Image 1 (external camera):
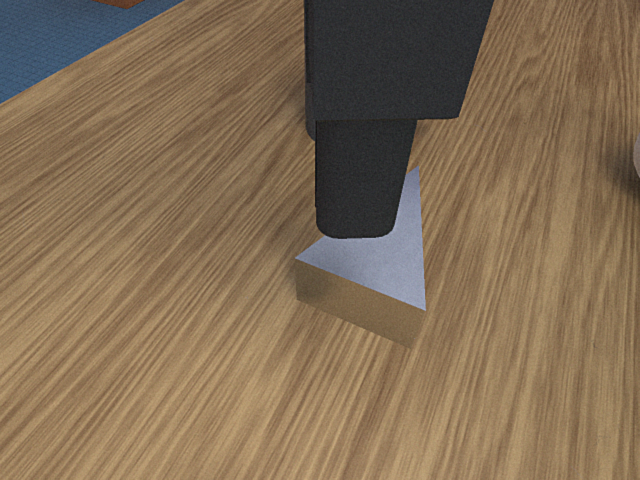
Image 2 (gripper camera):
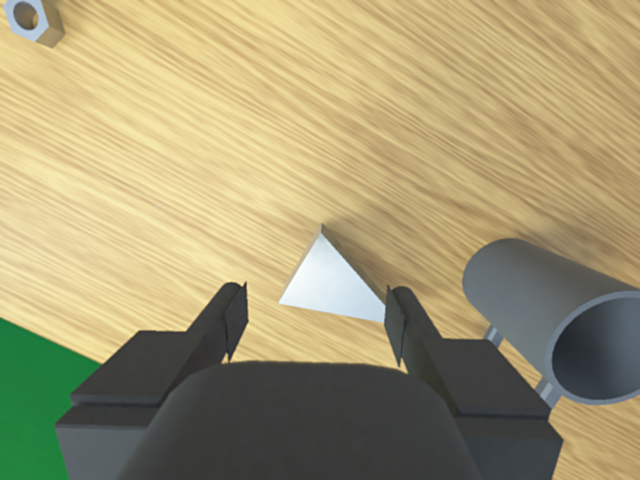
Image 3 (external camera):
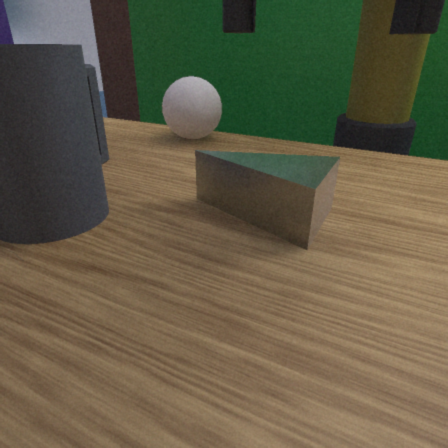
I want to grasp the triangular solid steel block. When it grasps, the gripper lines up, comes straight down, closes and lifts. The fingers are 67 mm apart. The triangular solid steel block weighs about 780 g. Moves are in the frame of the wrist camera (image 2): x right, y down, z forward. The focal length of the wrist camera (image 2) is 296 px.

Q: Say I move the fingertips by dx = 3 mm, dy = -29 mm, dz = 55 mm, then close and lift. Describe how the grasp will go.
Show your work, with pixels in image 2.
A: Open fingertips: (272, 241) and (371, 244)
Their height above the table: 43 mm
Way in: clear.
Between the pads: nothing. They close 7 mm short of it.
Answer: The fingers miss it, and close on air.

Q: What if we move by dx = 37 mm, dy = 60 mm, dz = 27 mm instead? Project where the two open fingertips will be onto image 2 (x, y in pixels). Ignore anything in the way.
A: (323, 395) and (438, 399)

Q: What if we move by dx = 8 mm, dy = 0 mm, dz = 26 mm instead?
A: (273, 292) and (389, 295)

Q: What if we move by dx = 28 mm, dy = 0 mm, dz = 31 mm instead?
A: (307, 291) and (421, 293)

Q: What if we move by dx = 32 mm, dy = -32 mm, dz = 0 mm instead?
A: (313, 235) and (450, 238)
